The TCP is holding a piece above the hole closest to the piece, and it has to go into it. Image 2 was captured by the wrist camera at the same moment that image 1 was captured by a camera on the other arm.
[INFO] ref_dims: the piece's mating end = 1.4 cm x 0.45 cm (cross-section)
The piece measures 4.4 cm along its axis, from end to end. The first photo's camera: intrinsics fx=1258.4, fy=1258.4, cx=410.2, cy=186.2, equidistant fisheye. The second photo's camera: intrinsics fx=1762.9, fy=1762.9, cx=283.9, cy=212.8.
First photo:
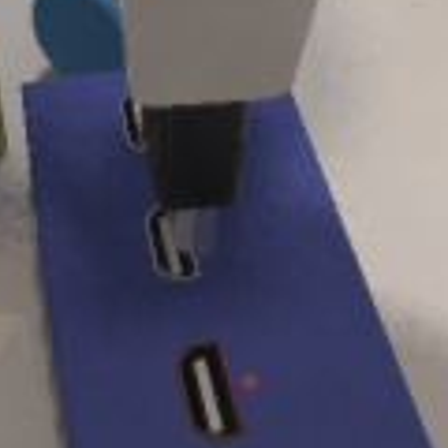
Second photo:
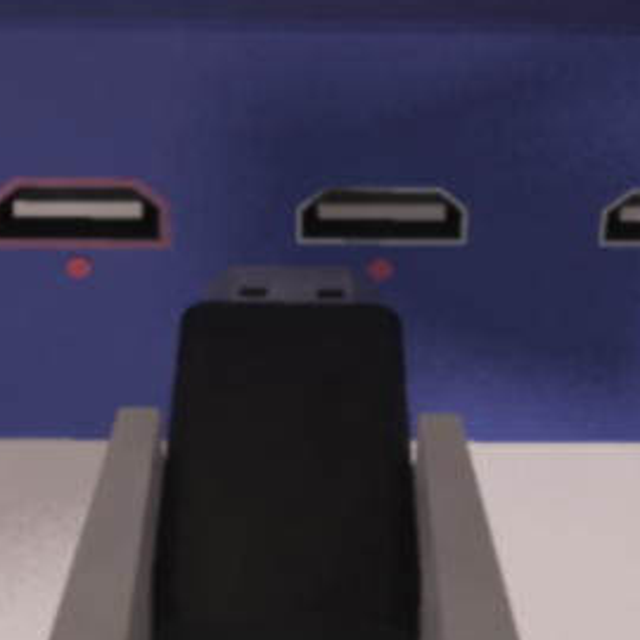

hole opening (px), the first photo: [170, 241]
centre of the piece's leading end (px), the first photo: [184, 218]
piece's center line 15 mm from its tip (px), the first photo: [190, 125]
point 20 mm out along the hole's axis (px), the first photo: [162, 126]
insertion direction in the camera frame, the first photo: [-0.08, 0.75, 0.66]
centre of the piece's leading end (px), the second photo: [291, 287]
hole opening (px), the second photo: [382, 215]
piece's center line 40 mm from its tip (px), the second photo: [285, 635]
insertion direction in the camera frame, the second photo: [-0.01, -0.44, 0.90]
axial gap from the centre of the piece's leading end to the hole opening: 11.3 mm
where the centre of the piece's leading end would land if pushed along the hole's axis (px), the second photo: [290, 226]
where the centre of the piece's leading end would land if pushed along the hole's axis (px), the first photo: [188, 281]
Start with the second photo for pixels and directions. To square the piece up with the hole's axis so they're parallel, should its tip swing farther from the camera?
yes
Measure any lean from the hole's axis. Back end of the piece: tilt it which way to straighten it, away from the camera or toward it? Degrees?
Toward the camera, 5°
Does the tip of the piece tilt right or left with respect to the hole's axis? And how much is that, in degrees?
right, 2 degrees
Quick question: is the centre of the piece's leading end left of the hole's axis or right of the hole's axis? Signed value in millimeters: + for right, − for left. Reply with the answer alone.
-8.2
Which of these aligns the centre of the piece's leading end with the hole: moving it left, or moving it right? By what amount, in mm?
right, 8.2 mm
